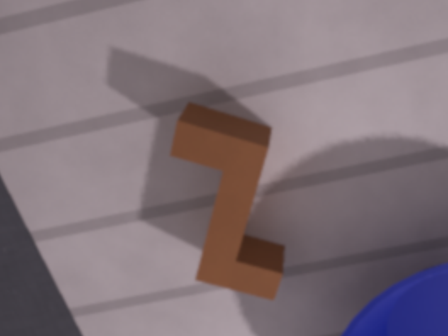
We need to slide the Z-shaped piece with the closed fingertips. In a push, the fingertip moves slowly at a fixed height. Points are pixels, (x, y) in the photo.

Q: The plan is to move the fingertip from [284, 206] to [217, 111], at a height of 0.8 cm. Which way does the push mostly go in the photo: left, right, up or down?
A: up

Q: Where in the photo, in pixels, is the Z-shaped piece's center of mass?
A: [232, 204]

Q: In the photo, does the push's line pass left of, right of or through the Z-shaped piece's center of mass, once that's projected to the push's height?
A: Right of it

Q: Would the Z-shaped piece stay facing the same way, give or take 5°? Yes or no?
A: No
